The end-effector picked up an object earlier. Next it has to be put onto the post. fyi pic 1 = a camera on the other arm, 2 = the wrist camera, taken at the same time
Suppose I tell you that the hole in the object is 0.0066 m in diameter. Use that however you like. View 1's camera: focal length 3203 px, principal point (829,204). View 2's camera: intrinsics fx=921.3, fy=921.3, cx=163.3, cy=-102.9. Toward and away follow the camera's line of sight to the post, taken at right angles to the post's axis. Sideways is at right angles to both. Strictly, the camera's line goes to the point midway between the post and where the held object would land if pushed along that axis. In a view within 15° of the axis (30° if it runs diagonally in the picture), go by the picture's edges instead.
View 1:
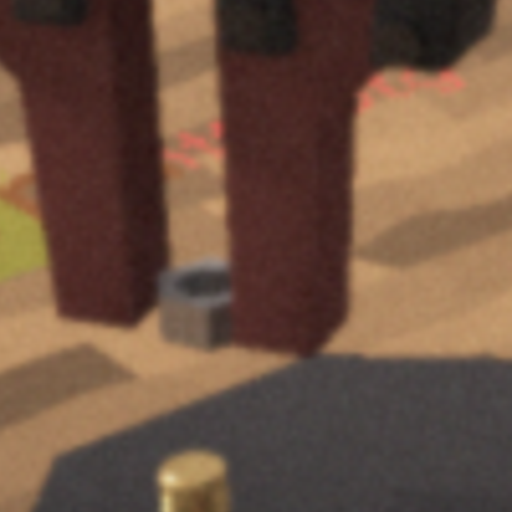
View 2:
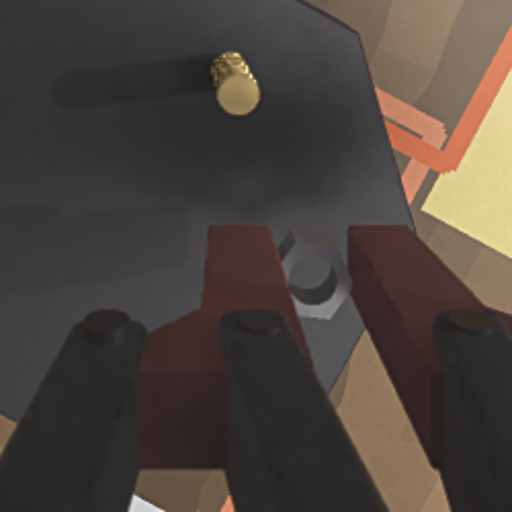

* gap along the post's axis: 1.5 mm
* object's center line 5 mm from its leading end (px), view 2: (312,280)
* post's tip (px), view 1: (193,467)
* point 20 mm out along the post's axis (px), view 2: (252,131)
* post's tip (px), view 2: (238,94)
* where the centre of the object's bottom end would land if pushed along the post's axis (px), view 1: (212,342)
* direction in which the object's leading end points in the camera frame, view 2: [0.00, 0.00, 1.00]

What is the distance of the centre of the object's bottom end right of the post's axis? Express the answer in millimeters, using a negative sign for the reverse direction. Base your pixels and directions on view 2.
+0.3

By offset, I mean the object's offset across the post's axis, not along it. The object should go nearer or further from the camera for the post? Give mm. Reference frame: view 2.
Nearer, 25.0 mm.

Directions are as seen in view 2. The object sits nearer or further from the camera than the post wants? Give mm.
Further, 25.0 mm.
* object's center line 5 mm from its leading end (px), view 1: (208,283)
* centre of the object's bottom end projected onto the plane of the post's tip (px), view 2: (305,261)
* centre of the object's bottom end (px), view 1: (211,328)
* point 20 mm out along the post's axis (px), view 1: (179,273)
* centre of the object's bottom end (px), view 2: (306,265)
